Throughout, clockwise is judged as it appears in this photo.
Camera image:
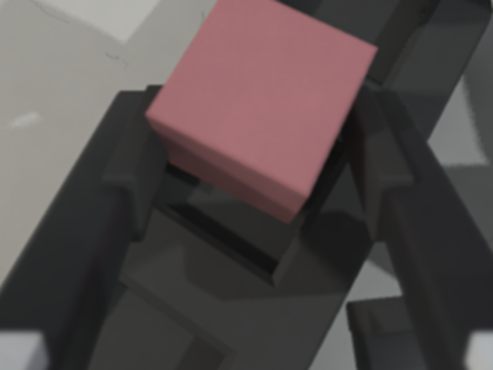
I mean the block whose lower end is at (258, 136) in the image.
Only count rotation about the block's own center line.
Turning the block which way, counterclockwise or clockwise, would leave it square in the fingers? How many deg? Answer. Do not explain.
27° counterclockwise
